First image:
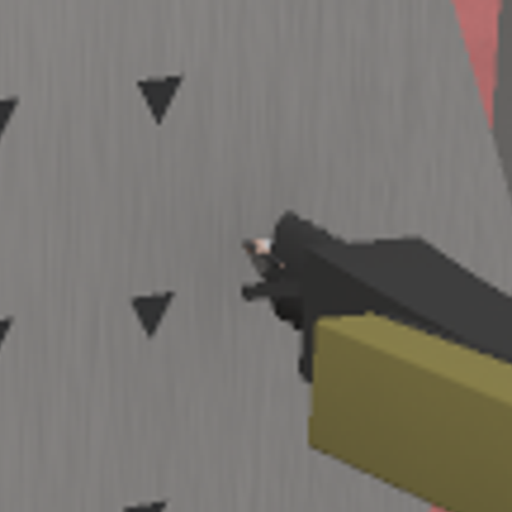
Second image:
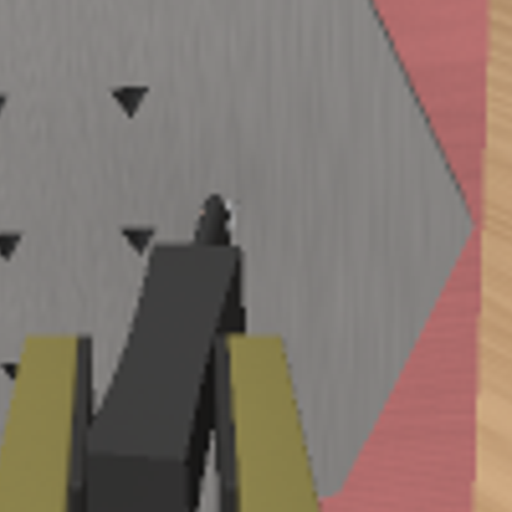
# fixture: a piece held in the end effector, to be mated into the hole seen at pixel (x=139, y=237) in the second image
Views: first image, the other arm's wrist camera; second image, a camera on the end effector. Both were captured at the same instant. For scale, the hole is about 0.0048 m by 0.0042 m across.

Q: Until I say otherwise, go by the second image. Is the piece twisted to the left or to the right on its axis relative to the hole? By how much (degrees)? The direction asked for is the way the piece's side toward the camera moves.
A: Unclear from this view: probably between 15° left and 13° right. I'd look again from closer, or from another side.
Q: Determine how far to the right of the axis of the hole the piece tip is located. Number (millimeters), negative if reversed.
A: 10.7
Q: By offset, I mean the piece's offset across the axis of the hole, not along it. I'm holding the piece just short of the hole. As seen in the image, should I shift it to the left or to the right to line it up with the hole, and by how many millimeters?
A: To the left, 10.7 mm
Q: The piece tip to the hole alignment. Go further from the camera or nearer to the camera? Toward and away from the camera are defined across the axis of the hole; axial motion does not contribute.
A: further
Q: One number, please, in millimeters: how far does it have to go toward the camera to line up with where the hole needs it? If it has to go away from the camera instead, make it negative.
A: -4.6 mm
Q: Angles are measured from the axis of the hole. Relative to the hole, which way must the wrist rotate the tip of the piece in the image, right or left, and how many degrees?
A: Left, 11 degrees
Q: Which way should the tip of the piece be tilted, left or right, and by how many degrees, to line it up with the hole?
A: Left, 11 degrees
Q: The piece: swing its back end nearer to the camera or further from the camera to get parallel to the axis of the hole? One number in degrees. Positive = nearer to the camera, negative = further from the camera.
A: 0
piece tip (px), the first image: (261, 251)
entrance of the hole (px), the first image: (152, 310)
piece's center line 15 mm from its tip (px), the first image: (344, 299)
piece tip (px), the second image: (222, 209)
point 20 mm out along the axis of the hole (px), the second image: (138, 329)
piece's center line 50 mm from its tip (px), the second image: (145, 469)
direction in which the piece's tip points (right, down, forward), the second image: [0.19, -0.41, 0.89]
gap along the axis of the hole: 1.3 mm
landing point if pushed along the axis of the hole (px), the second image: (222, 203)
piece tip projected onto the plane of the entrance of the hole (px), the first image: (252, 248)
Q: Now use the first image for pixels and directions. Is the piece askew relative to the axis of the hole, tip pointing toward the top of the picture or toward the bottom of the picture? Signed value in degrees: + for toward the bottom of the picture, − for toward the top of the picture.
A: -5
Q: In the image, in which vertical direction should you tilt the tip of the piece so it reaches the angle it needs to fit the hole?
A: Down
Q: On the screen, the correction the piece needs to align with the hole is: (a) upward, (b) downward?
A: (b) downward
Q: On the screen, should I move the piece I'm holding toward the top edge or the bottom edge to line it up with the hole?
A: bottom
